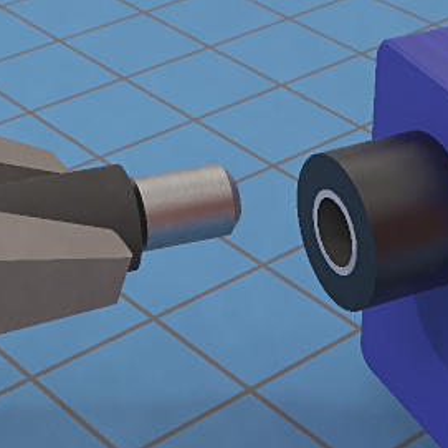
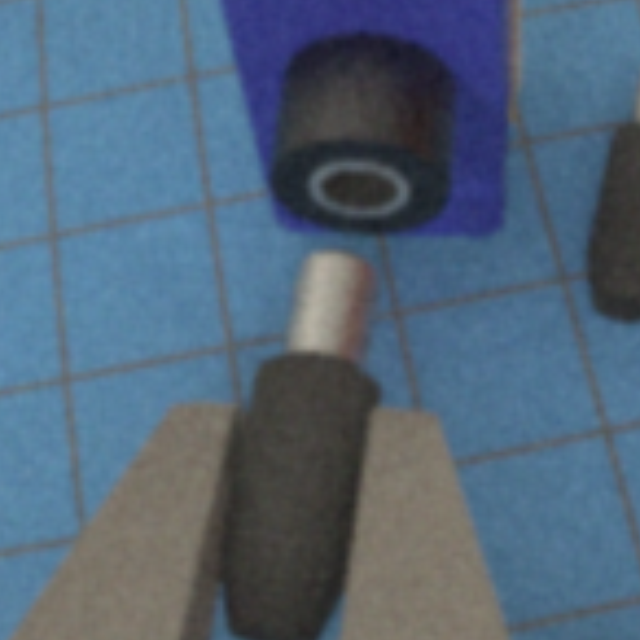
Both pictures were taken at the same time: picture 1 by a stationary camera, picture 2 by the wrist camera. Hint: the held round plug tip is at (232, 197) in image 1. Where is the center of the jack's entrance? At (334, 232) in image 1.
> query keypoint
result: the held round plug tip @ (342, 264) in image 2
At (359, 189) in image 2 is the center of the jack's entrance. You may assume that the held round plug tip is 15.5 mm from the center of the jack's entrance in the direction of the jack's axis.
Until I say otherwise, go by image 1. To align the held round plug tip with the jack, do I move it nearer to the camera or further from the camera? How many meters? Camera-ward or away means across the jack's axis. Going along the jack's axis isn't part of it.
further, 0.006 m
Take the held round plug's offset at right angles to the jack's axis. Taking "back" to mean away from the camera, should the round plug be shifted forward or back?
back
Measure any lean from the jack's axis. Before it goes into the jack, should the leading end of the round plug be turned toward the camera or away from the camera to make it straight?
away
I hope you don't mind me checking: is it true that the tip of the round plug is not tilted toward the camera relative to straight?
No
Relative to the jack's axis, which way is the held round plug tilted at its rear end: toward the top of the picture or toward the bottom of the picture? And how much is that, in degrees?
up, 3°
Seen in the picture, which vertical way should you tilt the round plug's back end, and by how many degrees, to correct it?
Down, 3°
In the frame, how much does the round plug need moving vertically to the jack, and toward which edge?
8 mm, toward the bottom edge
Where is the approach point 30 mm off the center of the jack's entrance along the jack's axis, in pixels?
(125, 288)
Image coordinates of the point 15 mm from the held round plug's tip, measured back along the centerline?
(117, 218)
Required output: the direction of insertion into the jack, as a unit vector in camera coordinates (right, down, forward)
[0.89, -0.18, 0.41]
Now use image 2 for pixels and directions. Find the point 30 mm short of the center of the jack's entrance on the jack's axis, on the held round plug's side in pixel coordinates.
(337, 426)
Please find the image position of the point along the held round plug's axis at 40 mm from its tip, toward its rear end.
(273, 625)
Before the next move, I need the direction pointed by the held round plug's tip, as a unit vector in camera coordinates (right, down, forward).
[0.10, -0.85, 0.51]
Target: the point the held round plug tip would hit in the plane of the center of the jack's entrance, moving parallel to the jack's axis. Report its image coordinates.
(355, 143)
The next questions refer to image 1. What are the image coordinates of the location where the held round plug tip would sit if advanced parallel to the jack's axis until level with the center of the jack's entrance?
(338, 170)
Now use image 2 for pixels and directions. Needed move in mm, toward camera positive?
-10 mm
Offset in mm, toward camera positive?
10 mm
